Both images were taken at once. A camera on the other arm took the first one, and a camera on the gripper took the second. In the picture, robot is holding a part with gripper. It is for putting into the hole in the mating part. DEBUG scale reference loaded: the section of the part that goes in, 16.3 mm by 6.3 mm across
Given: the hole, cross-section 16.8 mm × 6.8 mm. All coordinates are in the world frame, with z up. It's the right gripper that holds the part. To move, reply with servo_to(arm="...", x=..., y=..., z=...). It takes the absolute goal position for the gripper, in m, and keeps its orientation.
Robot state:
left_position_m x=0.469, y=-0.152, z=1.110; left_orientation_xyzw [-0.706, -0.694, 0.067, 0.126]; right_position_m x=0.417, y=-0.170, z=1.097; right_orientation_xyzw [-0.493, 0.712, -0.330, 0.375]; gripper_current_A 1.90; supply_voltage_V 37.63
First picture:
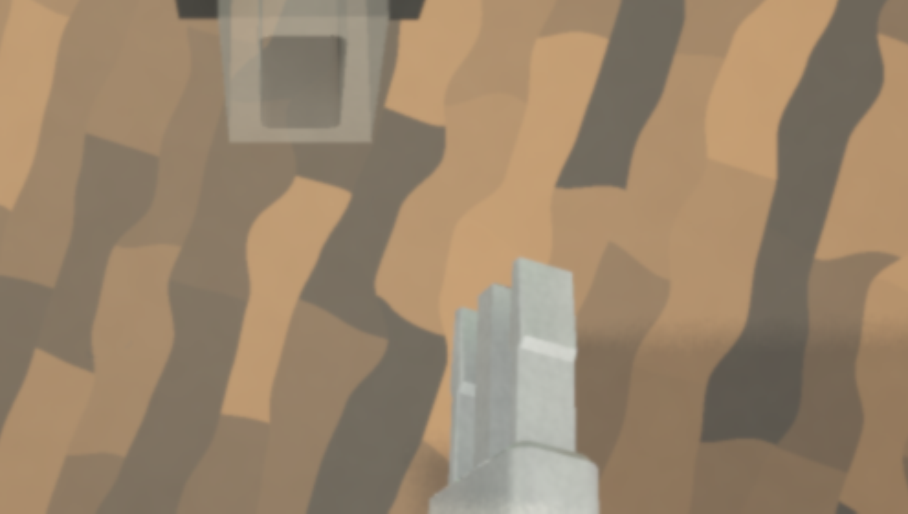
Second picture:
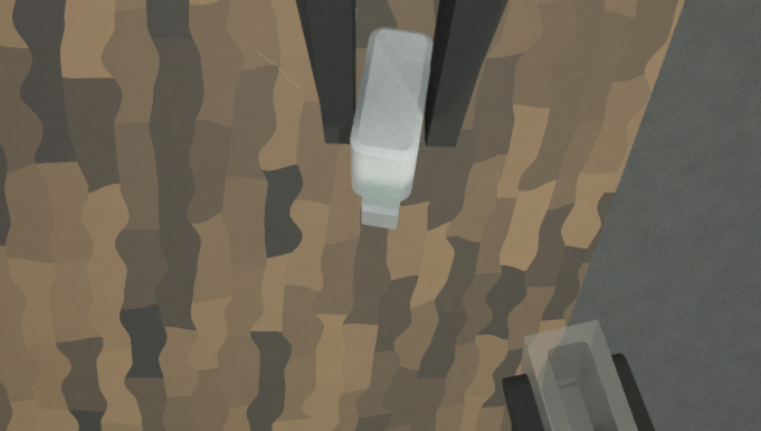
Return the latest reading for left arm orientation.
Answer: [-0.706, -0.694, 0.067, 0.126]

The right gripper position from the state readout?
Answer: x=0.417, y=-0.170, z=1.097
